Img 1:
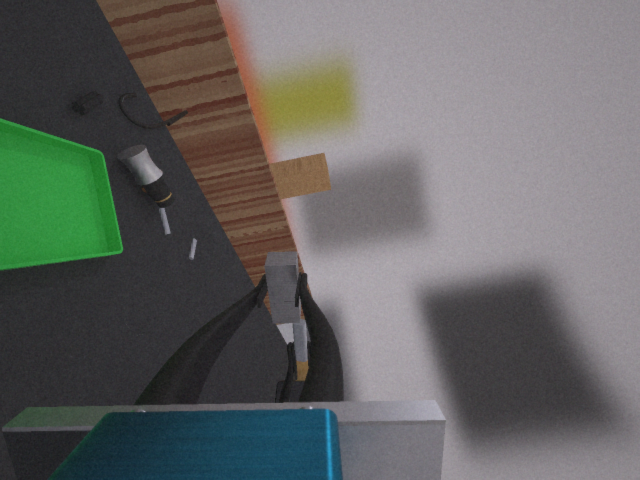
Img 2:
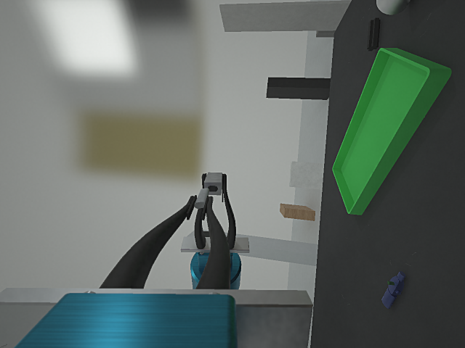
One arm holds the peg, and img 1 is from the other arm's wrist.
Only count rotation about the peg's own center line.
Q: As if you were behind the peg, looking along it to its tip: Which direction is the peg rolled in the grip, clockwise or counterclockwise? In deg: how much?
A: Counterclockwise, 10 degrees
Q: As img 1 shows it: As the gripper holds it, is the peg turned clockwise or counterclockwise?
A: Clockwise
